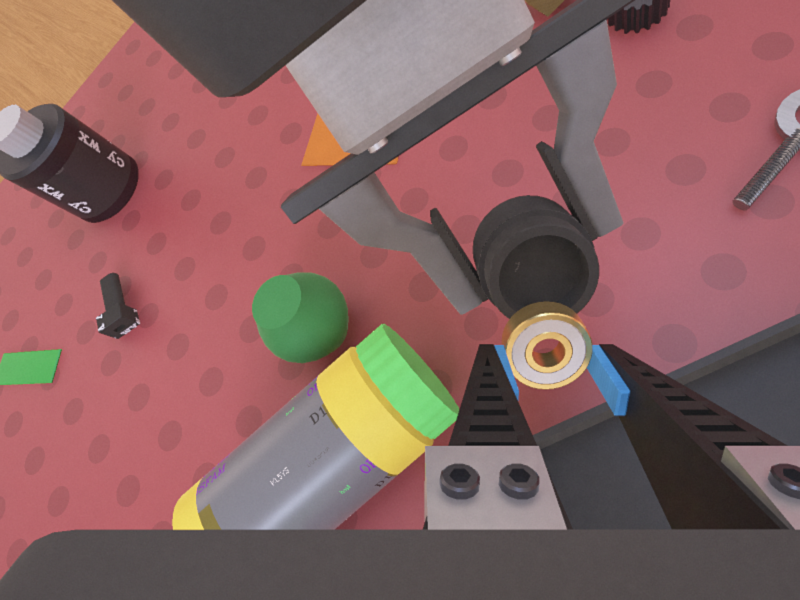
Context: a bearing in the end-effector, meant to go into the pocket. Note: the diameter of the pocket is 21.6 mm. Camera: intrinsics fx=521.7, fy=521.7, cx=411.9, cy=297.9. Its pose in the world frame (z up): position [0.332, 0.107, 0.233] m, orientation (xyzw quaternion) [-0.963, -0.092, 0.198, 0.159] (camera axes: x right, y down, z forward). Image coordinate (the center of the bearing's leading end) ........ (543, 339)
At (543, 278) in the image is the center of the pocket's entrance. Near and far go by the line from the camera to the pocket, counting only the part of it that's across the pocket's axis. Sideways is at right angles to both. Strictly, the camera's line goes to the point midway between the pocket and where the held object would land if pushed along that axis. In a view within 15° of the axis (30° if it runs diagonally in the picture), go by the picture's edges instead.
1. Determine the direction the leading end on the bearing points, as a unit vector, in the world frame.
[-0.38, 0.63, -0.68]
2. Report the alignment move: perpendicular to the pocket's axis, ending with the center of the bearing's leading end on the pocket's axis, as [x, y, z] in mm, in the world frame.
[-0.3, 11.9, 11.3]
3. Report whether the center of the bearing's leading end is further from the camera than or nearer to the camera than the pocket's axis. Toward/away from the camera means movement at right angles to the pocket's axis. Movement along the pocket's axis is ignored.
further
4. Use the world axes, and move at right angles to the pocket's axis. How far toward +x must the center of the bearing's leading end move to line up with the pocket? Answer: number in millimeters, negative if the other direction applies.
-0.3
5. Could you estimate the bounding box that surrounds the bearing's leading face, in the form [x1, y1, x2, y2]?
[501, 301, 585, 374]
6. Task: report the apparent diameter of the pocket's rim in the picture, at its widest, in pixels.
92
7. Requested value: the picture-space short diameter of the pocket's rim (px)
81
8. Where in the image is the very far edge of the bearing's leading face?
(560, 370)
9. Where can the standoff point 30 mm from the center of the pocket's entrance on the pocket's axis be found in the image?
(578, 335)
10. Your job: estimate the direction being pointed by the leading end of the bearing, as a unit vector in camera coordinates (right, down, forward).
[0.04, -0.40, 0.92]
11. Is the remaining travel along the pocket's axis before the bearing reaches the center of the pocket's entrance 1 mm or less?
yes
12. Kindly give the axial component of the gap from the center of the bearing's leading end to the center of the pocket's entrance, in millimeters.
0.5
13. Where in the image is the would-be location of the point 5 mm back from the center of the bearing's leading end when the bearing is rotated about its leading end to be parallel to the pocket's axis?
(547, 349)
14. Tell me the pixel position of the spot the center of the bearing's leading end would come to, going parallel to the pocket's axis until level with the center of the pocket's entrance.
(542, 338)
